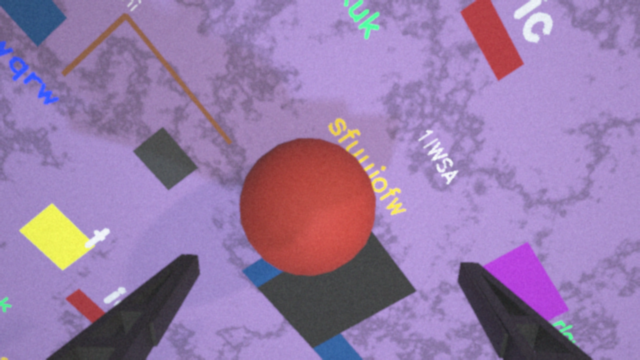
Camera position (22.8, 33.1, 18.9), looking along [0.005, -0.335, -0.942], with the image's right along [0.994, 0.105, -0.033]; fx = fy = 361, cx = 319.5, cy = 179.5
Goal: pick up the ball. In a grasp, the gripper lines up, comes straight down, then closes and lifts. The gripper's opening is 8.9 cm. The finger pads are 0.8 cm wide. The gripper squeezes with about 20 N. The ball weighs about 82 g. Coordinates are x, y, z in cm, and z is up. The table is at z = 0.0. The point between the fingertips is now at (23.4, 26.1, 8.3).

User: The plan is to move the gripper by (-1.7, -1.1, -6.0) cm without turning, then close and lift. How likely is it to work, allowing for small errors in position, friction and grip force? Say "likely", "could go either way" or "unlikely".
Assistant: likely

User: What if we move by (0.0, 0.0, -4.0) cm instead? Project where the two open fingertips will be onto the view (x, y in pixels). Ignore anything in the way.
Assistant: (230, 215) and (429, 220)

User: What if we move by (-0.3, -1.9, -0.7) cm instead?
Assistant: (197, 296) and (431, 303)
